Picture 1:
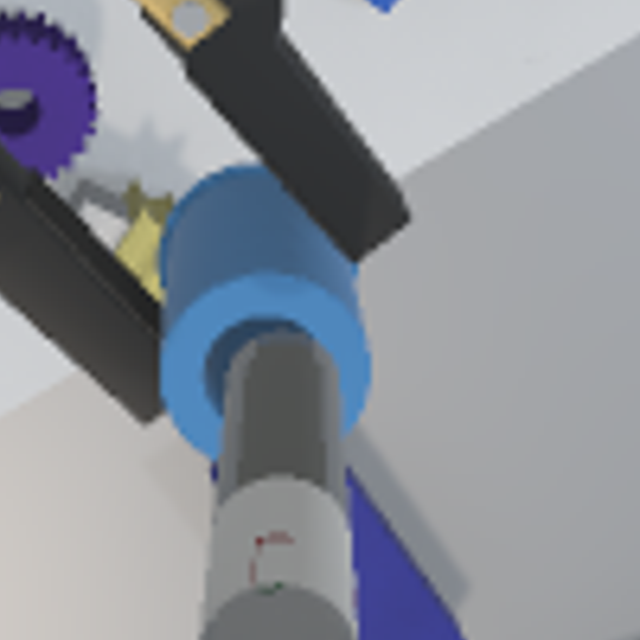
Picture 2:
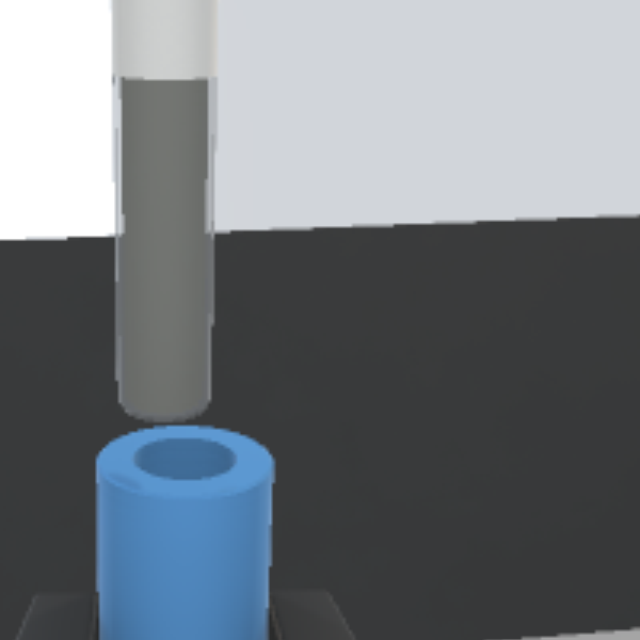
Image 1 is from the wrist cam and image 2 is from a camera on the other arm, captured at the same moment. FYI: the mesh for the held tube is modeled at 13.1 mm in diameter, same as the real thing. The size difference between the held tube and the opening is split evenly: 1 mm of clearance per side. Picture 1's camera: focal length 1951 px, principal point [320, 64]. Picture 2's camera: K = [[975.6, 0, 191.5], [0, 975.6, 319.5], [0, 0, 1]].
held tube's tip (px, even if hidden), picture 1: [283, 382]
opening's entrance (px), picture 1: [265, 374]
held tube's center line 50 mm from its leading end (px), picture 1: [280, 565]
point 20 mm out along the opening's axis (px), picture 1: [269, 443]
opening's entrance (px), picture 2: [185, 457]
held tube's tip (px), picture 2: [164, 404]
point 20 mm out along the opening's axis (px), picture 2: [186, 324]
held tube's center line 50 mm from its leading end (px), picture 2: [164, 36]
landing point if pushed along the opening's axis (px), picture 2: [164, 460]
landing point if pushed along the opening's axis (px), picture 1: [281, 355]
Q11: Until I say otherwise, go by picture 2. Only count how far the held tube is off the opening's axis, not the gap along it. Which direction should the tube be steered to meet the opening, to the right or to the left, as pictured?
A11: It should be steered to the right.
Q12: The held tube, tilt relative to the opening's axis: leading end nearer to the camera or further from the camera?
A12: further
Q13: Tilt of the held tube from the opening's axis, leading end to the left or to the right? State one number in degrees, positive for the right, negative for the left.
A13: 0
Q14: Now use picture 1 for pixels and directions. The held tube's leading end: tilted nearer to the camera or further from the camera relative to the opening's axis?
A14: further
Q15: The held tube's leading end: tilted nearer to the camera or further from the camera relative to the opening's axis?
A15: further
